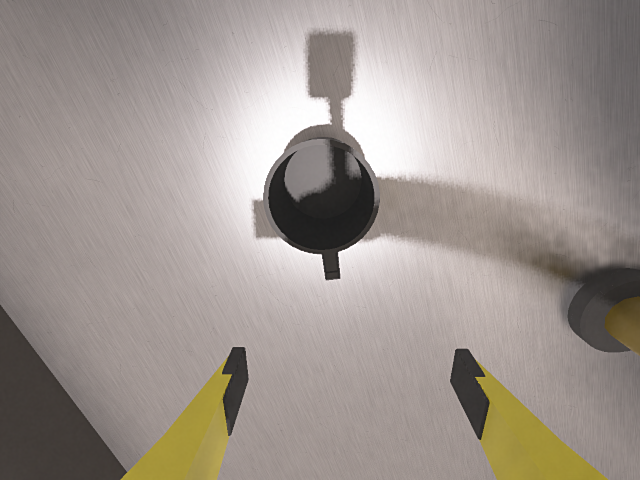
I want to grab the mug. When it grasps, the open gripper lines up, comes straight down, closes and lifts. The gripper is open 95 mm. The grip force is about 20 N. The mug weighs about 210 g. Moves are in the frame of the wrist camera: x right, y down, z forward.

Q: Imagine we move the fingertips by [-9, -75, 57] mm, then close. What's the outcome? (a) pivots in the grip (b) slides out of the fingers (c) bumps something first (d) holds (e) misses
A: e
